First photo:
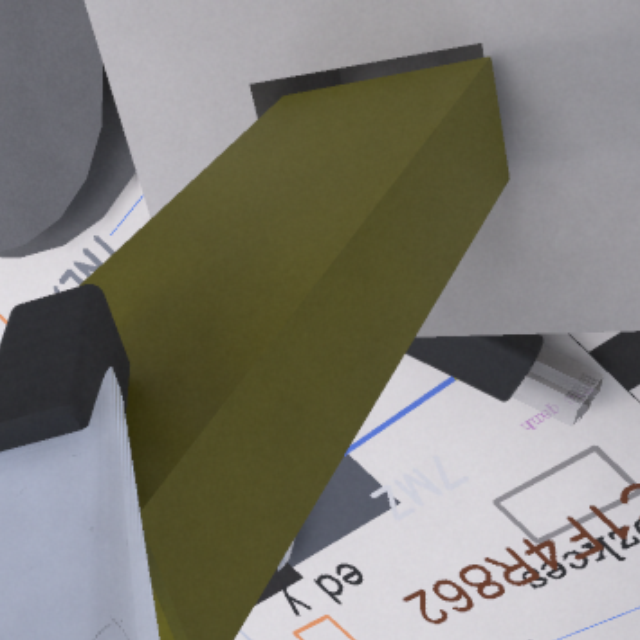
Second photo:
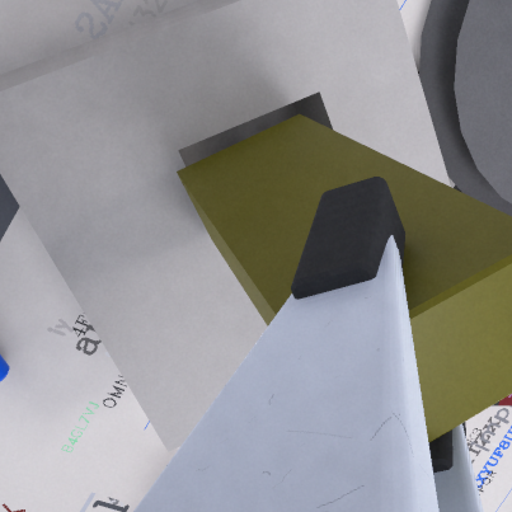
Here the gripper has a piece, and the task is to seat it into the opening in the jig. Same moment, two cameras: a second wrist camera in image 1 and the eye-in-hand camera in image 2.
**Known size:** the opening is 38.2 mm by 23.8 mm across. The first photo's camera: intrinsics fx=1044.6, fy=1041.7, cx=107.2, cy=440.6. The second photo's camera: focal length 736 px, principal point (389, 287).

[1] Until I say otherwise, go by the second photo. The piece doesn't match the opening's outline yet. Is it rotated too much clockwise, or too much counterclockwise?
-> It's rotated too much counterclockwise.

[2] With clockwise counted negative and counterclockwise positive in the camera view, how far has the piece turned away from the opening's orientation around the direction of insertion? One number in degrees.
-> +2°

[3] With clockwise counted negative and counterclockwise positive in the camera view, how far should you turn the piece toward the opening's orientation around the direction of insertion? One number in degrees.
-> -2°

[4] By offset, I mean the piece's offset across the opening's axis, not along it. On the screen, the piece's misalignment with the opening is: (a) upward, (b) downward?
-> (b) downward

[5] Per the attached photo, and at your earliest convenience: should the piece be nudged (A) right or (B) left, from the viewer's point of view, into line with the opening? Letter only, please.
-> A

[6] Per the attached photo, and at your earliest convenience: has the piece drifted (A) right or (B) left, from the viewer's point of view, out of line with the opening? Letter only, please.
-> B

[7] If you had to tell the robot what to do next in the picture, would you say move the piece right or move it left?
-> I'd say move it right.

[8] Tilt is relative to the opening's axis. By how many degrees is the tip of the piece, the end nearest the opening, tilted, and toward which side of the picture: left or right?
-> 2° to the left

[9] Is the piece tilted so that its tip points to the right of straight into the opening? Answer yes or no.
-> no

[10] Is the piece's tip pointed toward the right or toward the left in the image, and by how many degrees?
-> Toward the left, 2°
